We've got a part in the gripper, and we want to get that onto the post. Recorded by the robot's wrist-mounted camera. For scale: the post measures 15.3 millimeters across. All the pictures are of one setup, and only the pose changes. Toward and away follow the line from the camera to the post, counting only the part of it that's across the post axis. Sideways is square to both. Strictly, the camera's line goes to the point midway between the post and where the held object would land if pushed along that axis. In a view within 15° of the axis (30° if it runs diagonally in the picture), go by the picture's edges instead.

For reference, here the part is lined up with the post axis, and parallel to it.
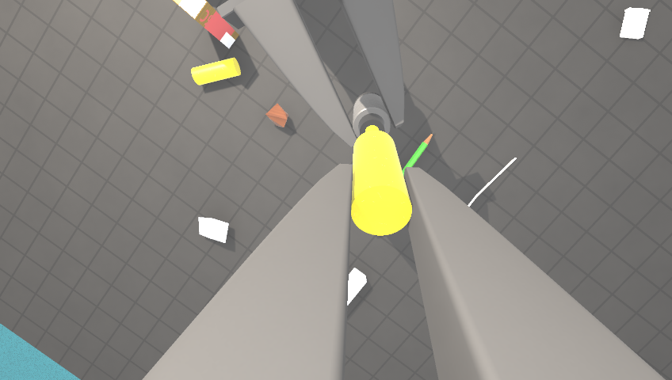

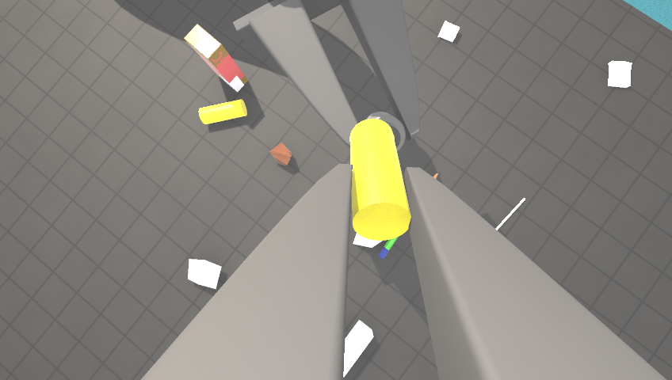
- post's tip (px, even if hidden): (388, 140)
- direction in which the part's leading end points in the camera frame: [0.02, -0.69, 0.72]

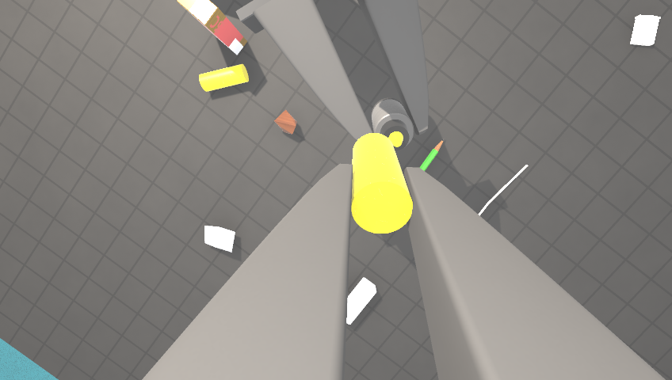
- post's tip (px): (397, 142)
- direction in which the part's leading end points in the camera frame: [0.06, -0.47, 0.88]

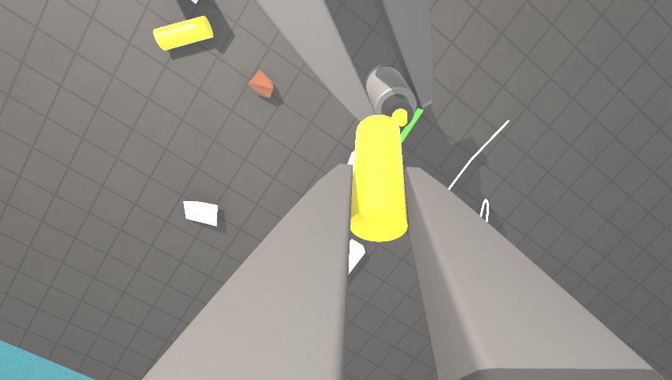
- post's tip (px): (402, 121)
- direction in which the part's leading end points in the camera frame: [0.09, -0.75, 0.65]

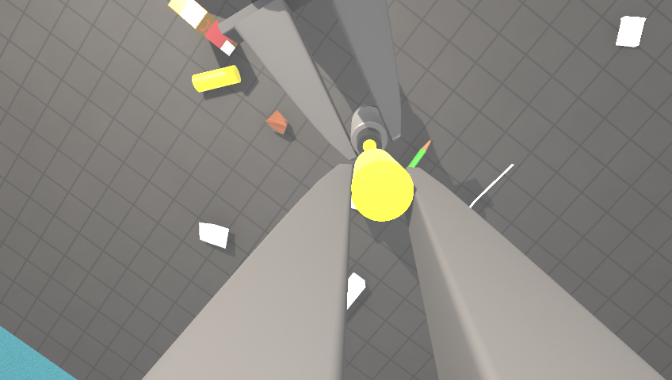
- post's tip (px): (369, 150)
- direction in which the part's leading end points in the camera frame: [0.08, -0.21, 0.97]

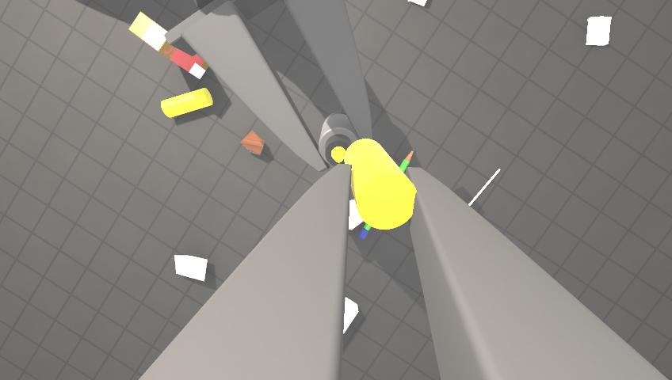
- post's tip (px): (338, 158)
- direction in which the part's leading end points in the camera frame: [-0.05, -0.37, 0.93]

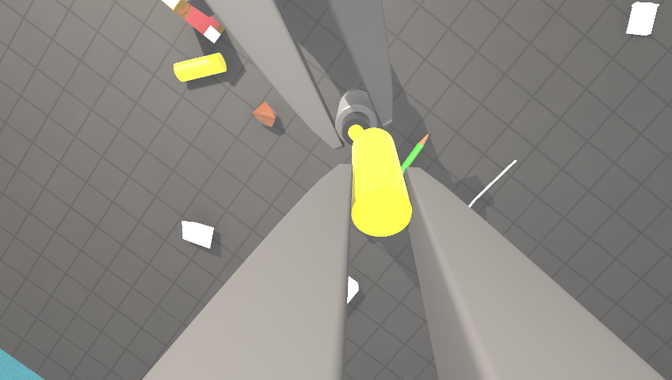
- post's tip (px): (355, 137)
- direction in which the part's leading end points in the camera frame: [0.05, -0.55, 0.84]

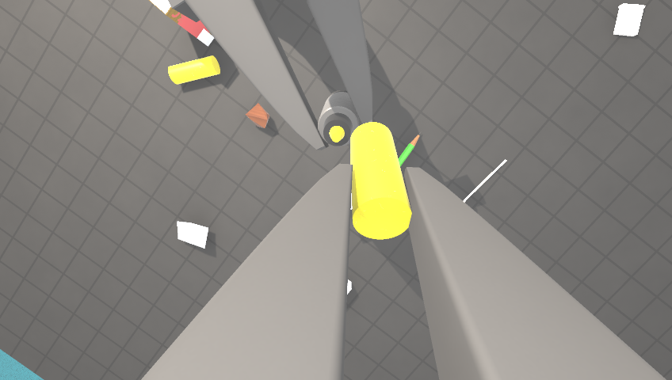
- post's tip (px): (336, 137)
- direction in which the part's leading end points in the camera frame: [0.02, -0.64, 0.77]
